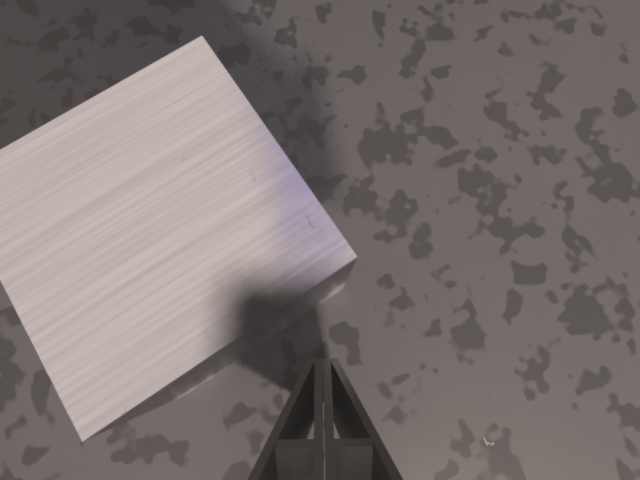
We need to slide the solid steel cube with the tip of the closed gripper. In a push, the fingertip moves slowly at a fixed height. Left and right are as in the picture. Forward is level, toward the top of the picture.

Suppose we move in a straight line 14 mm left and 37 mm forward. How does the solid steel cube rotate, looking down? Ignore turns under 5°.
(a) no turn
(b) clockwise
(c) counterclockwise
c

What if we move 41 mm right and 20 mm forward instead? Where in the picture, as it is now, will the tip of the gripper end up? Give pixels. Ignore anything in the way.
[485, 301]

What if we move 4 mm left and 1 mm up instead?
[307, 386]

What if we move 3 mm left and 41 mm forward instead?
[312, 223]
